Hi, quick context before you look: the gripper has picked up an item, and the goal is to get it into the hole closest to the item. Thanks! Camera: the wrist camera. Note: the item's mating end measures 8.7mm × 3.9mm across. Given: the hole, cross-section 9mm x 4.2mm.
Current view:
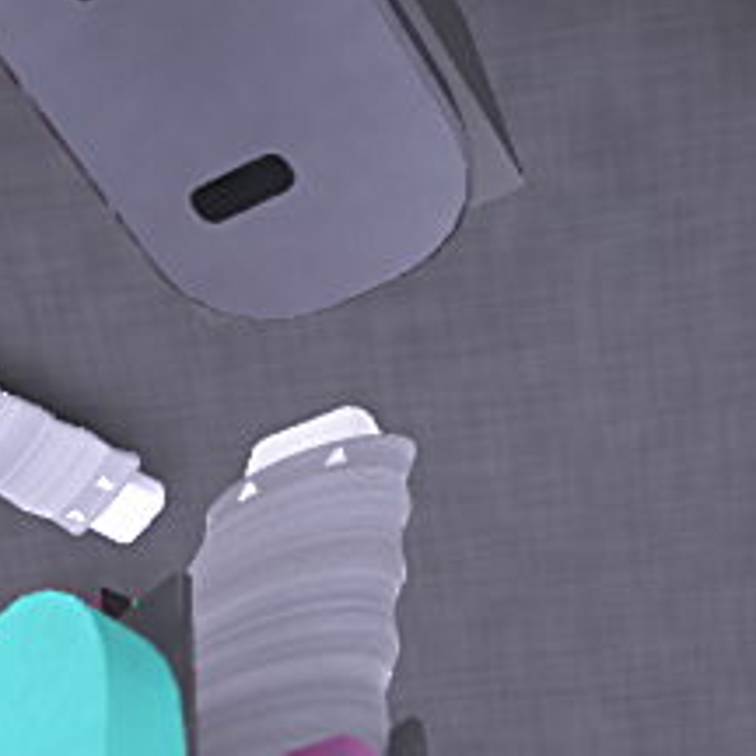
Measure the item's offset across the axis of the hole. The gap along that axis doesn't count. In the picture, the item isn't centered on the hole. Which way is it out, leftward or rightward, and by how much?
Rightward, 3.3 mm
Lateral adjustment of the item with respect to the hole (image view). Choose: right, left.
Left
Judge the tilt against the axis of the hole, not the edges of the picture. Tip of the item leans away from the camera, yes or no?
Yes
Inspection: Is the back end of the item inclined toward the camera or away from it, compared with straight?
The back end is inclined 21° toward the camera.
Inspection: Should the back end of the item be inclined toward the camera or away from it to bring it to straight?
The back end should be inclined 21° away from the camera.
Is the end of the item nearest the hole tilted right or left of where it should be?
right
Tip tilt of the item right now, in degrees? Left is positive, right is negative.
-9°
